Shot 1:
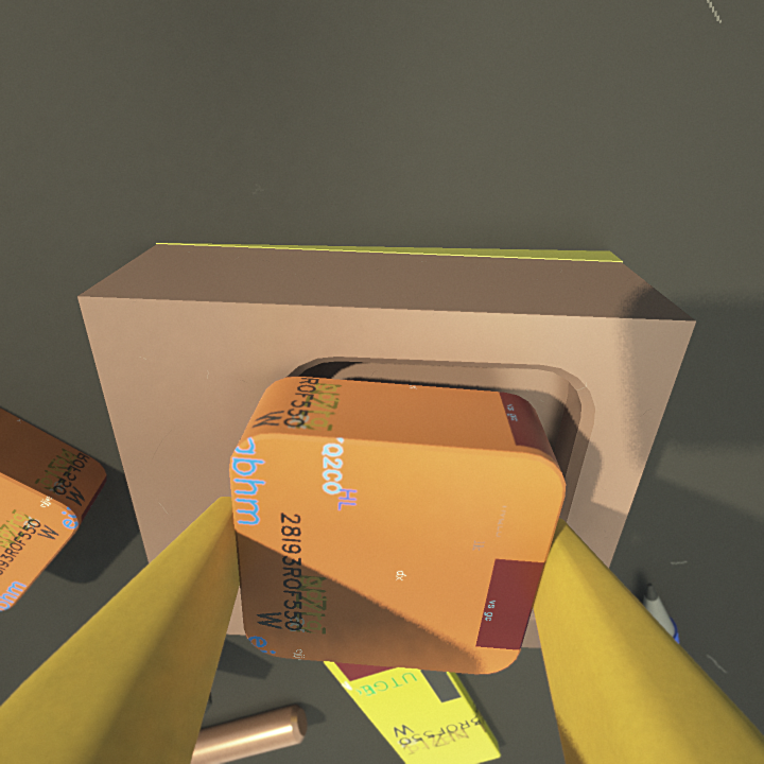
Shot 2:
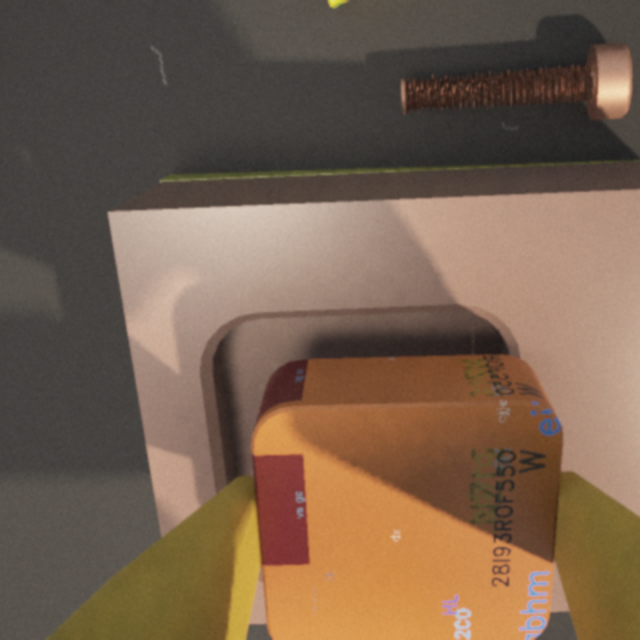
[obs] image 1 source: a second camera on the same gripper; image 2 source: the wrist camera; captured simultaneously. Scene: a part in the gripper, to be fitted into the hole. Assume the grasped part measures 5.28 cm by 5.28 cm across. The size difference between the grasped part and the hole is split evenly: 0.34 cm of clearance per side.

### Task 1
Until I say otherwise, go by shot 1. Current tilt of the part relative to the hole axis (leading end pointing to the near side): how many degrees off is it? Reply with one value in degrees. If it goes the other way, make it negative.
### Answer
-1.9
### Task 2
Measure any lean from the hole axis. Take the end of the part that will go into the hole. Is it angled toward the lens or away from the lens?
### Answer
Away from the lens
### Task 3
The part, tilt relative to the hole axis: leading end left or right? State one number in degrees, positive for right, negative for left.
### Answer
1.1
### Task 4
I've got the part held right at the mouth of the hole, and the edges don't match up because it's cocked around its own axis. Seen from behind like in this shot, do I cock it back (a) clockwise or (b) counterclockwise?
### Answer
b
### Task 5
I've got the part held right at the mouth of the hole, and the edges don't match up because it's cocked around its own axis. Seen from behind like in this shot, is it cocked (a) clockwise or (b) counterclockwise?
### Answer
a
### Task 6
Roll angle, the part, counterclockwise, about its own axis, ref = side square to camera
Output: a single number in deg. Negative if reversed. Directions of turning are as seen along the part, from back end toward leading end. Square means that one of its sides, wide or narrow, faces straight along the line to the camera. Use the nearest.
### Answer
-2.0
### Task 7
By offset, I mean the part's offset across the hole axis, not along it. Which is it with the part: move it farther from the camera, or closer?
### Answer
Move it farther from the camera, 3.1 mm.
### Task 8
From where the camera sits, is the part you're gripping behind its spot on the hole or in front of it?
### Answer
In front
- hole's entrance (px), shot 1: (426, 491)
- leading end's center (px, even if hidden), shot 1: (391, 495)
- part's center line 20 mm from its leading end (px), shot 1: (388, 571)
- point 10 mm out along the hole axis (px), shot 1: (428, 524)
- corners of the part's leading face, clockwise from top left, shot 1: (261, 374), (542, 396), (496, 592), (271, 574)
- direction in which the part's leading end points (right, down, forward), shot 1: [0.05, -0.46, 0.89]
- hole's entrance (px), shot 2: (365, 454)
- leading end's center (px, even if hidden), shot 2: (403, 475)
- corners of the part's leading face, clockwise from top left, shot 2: (265, 361), (538, 355), (523, 575), (282, 583)
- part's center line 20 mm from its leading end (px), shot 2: (408, 537)
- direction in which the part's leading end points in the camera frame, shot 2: [-0.03, -0.36, 0.93]
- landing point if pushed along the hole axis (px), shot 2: (402, 463)
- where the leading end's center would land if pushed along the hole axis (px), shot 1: (391, 480)
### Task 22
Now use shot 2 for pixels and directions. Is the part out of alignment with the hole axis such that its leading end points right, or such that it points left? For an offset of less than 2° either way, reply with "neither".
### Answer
neither
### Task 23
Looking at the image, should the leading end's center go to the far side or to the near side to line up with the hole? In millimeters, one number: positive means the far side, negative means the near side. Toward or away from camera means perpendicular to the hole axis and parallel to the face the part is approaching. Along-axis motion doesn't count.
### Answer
-2.2
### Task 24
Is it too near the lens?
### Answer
No
